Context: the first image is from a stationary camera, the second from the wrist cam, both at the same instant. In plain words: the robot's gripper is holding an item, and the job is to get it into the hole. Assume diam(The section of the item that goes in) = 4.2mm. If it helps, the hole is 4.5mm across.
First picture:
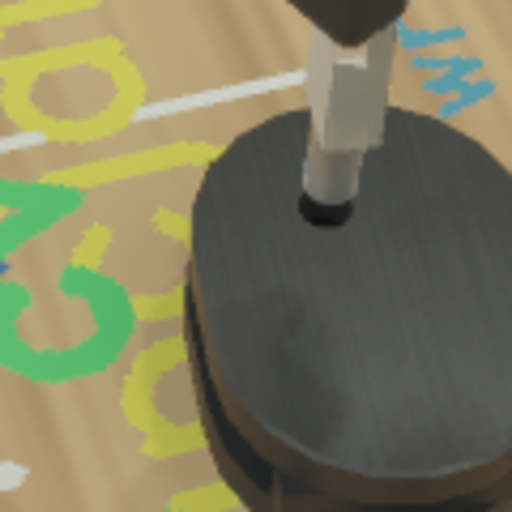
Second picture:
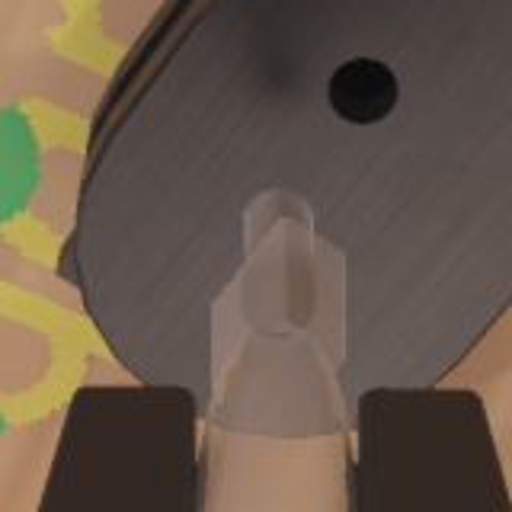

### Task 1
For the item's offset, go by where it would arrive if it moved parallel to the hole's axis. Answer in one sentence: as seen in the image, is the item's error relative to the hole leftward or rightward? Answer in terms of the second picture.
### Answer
Its error is leftward.
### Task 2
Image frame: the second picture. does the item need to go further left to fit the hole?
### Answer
no
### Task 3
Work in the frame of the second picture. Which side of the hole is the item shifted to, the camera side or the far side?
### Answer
The far side, 3.7 mm.
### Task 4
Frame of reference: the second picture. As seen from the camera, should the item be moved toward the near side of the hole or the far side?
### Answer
near
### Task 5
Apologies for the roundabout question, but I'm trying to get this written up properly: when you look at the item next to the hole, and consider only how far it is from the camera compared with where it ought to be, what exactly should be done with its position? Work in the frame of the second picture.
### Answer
Move it closer to the camera
